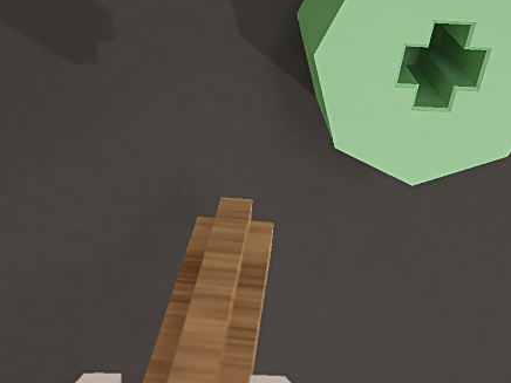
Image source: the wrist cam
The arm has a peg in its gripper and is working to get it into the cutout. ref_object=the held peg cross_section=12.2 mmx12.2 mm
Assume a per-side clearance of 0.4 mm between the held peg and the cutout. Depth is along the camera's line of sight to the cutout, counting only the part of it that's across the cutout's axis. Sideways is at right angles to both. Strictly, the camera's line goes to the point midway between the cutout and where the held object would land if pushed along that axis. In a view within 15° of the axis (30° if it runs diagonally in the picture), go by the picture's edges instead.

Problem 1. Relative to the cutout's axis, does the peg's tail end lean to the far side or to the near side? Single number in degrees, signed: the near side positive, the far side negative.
5
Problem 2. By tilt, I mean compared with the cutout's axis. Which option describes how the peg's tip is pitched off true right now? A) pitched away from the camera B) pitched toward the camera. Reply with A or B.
A
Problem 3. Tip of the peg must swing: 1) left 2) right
1
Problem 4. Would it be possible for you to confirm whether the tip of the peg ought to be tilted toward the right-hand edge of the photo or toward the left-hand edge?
It ought to be tilted toward the left-hand edge.
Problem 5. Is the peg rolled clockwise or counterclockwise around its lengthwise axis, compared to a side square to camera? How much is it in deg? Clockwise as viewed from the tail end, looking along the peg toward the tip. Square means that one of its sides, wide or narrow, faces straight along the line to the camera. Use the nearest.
9° counterclockwise
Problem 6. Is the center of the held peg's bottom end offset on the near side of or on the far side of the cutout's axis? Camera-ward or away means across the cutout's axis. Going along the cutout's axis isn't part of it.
far side
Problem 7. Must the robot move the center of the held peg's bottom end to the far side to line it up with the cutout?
no
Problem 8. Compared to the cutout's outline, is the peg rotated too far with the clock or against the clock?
against
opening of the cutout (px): [442, 68]
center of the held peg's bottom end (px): [234, 233]
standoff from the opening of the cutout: 18 mm
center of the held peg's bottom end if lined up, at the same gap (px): [474, 108]
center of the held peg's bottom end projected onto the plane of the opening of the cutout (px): [230, 184]
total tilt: 9°
